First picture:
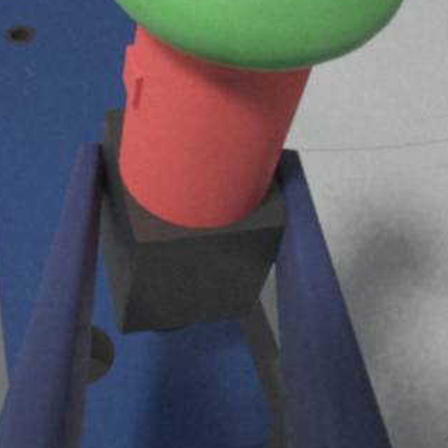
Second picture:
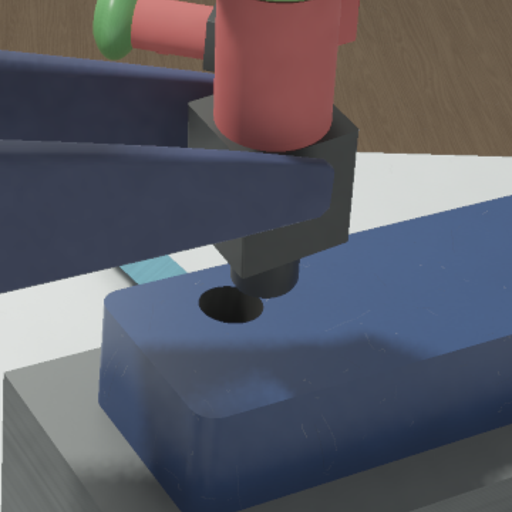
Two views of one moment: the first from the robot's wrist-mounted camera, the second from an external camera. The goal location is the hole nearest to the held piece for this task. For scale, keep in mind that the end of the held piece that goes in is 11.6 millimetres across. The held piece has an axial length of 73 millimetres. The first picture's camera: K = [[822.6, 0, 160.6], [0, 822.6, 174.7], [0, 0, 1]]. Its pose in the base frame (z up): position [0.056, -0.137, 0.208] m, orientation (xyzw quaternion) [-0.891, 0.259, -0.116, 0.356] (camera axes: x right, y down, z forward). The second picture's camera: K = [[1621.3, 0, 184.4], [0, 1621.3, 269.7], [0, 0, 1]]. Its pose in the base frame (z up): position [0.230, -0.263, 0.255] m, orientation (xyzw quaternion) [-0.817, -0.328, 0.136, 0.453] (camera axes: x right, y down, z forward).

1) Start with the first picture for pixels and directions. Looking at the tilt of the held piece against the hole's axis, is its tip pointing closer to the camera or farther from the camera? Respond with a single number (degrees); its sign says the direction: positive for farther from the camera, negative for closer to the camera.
6
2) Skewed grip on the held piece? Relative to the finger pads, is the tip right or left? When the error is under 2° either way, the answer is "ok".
left
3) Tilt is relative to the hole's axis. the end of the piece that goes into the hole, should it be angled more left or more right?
right
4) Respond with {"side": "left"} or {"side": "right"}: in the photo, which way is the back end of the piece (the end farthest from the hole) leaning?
{"side": "right"}
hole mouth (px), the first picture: (79, 353)
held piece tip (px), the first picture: (161, 300)
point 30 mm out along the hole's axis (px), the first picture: (68, 238)
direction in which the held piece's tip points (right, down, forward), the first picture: [-0.12, 0.61, 0.78]
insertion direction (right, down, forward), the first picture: [-0.02, 0.69, 0.72]
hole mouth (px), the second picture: (231, 304)
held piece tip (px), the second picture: (264, 276)
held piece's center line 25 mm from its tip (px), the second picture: (270, 158)
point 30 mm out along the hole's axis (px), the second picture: (246, 160)
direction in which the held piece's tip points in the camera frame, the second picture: [-0.01, 0.76, 0.65]
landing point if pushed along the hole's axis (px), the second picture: (255, 347)
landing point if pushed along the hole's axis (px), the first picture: (159, 352)
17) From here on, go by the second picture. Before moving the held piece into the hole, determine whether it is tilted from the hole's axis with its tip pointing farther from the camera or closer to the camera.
farther
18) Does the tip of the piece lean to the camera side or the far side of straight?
It leans to the far side, by 8°.
